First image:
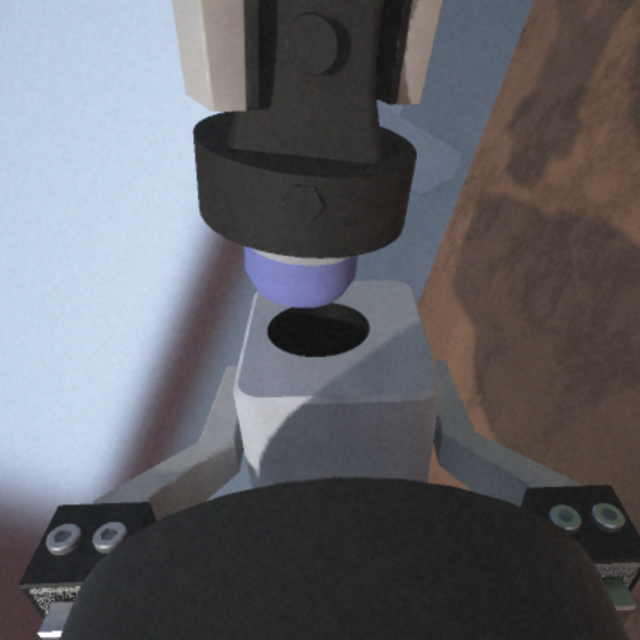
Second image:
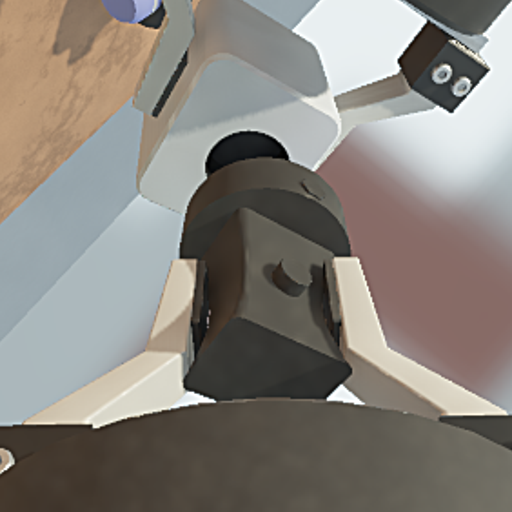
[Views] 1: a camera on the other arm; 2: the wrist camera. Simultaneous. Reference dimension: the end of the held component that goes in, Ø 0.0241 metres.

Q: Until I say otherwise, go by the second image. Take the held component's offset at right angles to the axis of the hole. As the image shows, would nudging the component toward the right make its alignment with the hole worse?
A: Yes

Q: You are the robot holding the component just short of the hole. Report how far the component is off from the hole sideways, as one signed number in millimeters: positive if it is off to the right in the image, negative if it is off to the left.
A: +4 mm

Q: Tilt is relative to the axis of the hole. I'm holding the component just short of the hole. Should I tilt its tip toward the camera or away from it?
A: Toward the camera.

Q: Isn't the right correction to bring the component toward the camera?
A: Yes

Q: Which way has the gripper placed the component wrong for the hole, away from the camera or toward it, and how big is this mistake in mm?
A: Away from the camera, 1 mm.

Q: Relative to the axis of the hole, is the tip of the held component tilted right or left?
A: Right

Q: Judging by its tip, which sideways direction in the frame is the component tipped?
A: Right

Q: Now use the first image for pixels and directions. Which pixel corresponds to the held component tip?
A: [300, 282]

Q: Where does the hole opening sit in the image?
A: [318, 327]

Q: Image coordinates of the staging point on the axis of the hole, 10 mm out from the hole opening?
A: [316, 290]

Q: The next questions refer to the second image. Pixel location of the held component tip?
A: [264, 195]

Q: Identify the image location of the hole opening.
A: [248, 168]

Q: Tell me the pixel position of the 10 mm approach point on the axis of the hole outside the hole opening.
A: [250, 188]

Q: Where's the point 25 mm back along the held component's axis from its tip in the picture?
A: [265, 249]

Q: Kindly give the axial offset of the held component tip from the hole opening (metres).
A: 0.013

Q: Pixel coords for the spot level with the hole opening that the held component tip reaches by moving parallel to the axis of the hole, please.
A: [261, 169]

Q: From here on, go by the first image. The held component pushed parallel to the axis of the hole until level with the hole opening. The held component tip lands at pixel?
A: [303, 331]
